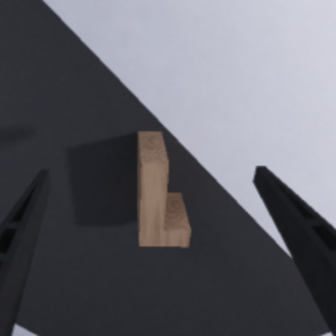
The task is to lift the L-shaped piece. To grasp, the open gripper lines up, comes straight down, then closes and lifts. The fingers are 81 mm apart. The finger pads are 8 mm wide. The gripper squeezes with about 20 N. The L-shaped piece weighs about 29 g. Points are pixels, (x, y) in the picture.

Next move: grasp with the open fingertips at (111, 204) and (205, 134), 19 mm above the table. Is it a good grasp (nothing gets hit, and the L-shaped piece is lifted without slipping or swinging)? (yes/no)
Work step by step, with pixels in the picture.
Way in: clear.
The fingers overlap it by 16 mm from their tips.
Width at the pads: 32 mm
Once gripped, the pads press on it head-on.
Weight: about 29 g
Center of mass: (155, 195), 20 mm horizontally from the middle of where it's gripped
The pads can hold that.
Answer: yes
